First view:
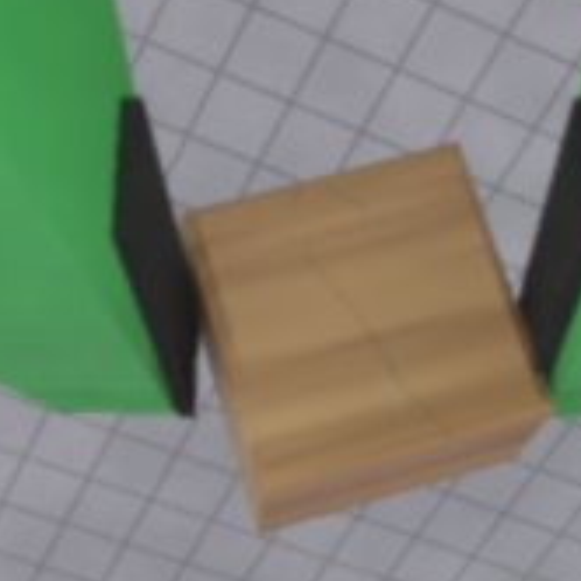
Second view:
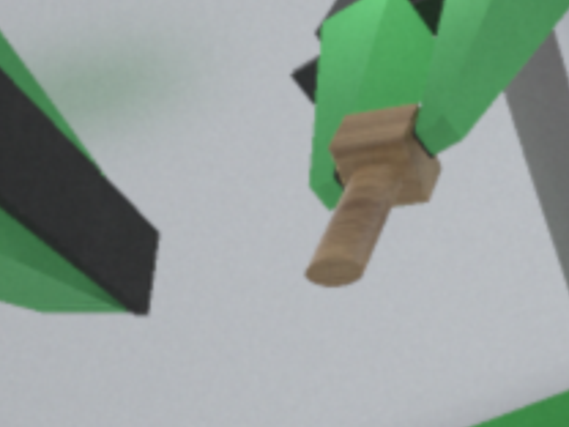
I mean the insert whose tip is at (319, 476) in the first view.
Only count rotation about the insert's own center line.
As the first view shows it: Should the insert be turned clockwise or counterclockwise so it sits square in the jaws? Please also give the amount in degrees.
Clockwise, 18 deg
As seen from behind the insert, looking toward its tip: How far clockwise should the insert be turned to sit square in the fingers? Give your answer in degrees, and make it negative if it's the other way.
18
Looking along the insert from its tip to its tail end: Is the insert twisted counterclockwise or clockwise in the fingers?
Clockwise
